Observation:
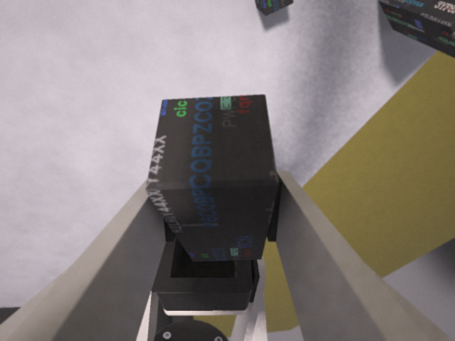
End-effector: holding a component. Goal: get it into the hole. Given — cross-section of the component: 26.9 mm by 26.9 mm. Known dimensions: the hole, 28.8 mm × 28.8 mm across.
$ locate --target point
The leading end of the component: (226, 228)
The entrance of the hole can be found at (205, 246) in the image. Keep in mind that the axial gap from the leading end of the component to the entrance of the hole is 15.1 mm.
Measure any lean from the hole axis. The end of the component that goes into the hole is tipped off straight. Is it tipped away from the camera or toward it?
away
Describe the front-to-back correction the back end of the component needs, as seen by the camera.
Leaning away from the camera
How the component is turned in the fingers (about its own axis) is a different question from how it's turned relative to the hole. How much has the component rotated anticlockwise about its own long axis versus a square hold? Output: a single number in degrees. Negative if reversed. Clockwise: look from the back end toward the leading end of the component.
0
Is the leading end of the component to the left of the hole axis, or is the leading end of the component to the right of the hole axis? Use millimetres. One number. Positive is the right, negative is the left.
9.6
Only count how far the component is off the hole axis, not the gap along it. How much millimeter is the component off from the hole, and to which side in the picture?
9.6 mm to the right
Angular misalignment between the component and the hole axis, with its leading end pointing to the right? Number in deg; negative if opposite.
5
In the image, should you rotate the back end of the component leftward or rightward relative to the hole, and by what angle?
Rightward, 5°
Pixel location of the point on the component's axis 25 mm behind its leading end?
(222, 202)
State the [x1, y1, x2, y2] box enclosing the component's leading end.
[196, 200, 258, 259]
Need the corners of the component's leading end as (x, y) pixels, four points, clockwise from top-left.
(198, 203), (254, 200), (258, 257), (196, 259)
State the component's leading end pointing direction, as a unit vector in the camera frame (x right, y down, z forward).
[0.05, 0.55, 0.84]
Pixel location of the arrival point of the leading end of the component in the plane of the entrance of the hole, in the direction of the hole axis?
(226, 246)
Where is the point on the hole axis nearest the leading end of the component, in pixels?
(204, 228)
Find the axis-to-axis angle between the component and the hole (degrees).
13
